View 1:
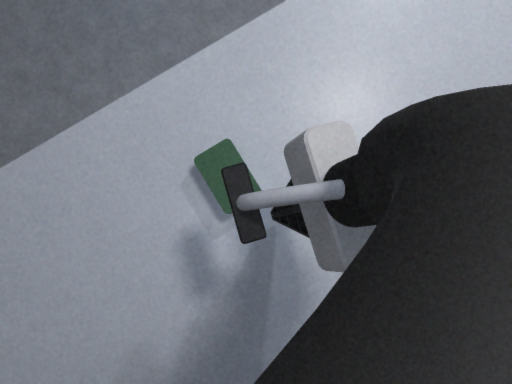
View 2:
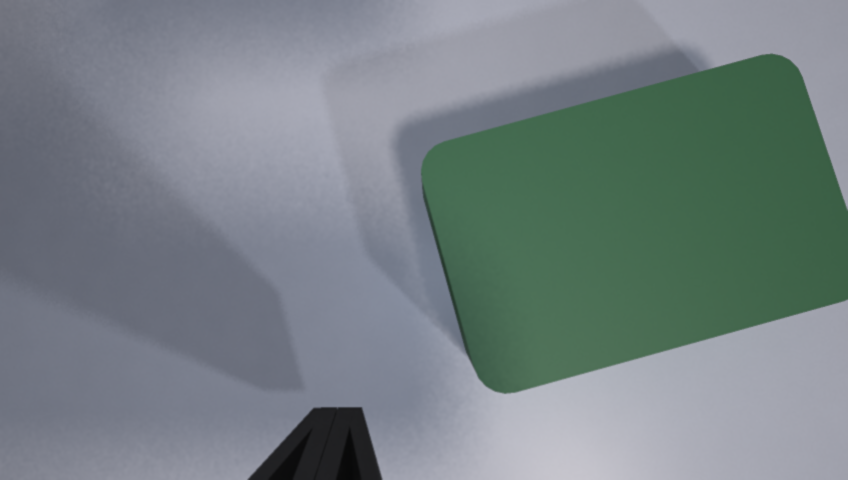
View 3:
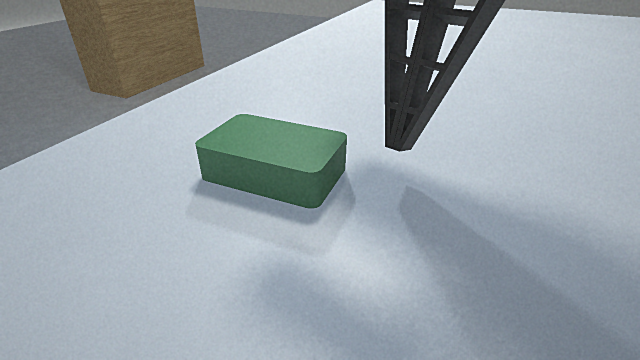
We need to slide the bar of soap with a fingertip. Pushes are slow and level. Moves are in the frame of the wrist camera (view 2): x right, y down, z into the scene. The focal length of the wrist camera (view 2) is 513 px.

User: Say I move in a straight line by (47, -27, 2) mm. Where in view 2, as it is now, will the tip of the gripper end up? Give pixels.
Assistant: (575, 309)

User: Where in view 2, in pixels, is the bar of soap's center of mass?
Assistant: (619, 225)

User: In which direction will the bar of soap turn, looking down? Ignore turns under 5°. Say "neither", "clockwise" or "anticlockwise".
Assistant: anticlockwise

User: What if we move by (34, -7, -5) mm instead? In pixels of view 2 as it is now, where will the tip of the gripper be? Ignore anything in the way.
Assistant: (516, 420)
